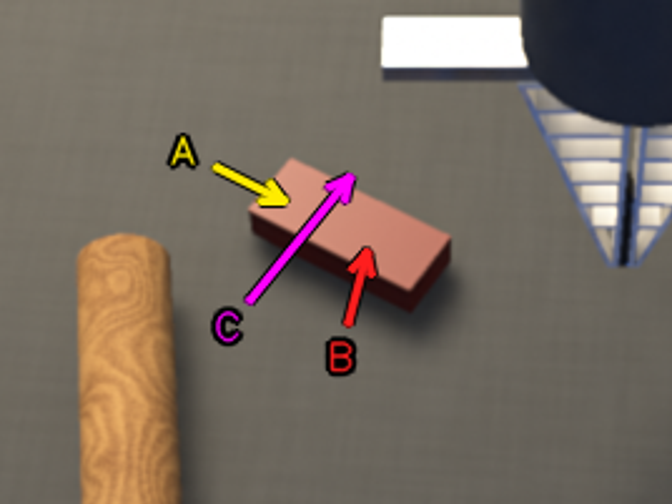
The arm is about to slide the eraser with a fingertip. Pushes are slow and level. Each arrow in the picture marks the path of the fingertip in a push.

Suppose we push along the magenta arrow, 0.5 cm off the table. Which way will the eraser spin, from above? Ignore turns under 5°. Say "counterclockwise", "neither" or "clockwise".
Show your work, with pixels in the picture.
The push goes from (249, 300) to (349, 178).
In the picture, it goes mostly up.
The center of mass is at (350, 235).
The push's line passes left of the center of mass.
Pushing up, left of the center of mass, turns it clockwise.
Answer: clockwise
